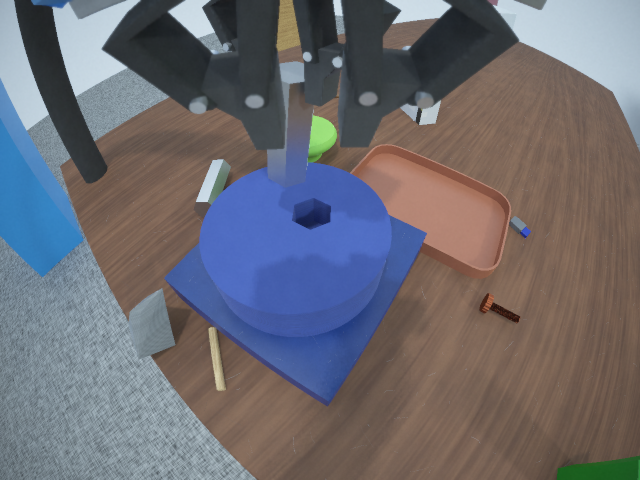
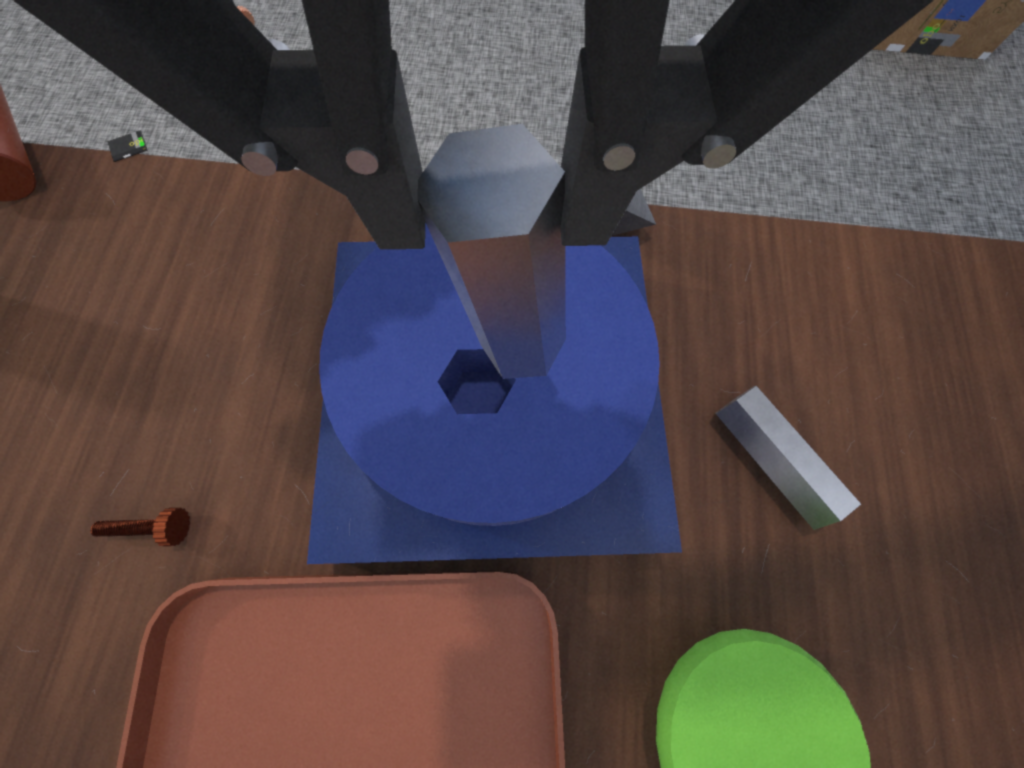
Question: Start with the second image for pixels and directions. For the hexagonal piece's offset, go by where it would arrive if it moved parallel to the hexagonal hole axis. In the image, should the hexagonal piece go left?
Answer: Yes
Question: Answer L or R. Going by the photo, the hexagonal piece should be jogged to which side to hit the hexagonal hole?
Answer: L
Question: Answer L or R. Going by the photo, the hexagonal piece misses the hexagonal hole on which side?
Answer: R
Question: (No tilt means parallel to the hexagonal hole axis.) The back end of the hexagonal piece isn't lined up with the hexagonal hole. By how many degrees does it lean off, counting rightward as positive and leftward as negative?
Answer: -8°
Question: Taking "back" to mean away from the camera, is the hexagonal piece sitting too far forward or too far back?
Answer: too far back
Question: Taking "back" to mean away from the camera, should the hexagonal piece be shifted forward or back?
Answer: forward
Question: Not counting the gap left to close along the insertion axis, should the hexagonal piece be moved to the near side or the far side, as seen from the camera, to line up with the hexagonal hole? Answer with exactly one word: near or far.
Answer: near
